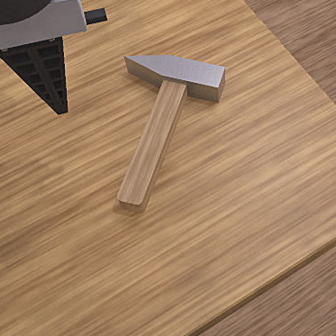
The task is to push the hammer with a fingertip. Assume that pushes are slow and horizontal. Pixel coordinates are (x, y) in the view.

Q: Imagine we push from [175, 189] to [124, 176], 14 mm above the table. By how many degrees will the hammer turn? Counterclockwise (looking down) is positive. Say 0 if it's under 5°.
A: -16
